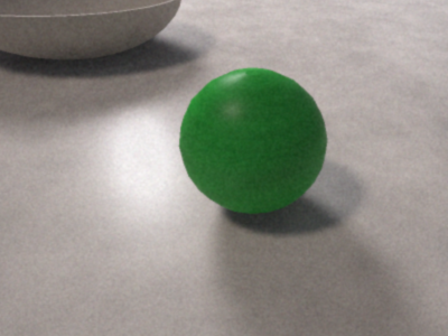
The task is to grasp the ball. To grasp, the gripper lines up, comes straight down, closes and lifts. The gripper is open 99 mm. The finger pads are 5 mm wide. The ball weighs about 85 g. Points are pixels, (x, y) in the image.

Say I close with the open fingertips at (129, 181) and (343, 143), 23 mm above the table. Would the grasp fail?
No.
